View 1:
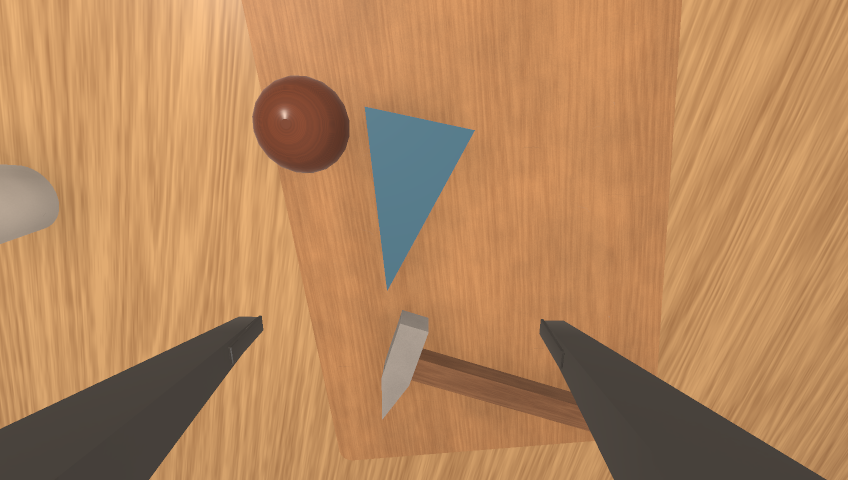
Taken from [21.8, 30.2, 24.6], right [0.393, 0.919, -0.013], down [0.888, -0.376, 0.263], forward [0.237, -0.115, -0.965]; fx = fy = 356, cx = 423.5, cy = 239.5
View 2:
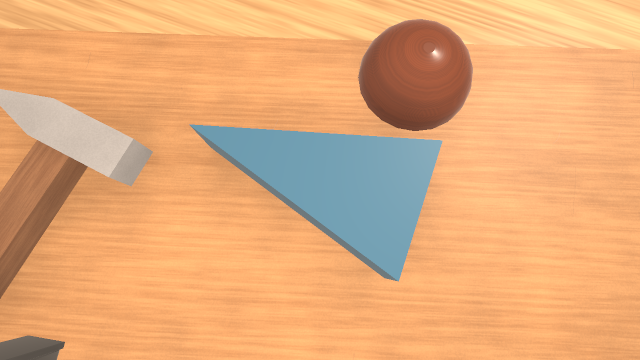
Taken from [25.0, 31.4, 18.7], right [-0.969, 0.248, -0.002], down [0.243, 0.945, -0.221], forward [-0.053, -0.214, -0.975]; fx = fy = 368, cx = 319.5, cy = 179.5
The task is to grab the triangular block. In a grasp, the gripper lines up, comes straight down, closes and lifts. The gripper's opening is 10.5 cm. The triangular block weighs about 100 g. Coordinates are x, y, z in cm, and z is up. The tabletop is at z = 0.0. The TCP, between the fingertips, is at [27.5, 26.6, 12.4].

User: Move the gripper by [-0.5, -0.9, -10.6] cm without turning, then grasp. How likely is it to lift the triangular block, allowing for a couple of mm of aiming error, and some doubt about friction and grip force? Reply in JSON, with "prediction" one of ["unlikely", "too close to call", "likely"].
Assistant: {"prediction": "likely"}

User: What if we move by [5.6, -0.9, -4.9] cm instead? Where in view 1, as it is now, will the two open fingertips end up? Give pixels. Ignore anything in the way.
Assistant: [339, 369] and [529, 372]

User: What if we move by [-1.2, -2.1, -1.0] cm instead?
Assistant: [213, 304] and [472, 307]
